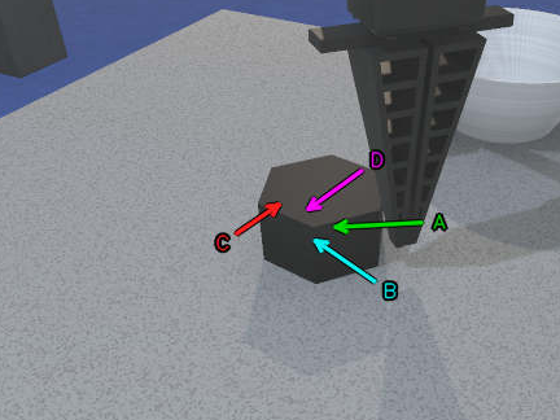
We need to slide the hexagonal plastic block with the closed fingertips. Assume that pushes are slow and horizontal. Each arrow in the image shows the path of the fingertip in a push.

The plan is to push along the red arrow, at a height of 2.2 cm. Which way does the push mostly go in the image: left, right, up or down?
right

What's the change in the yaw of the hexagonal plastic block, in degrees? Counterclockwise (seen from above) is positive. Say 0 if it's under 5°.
-24
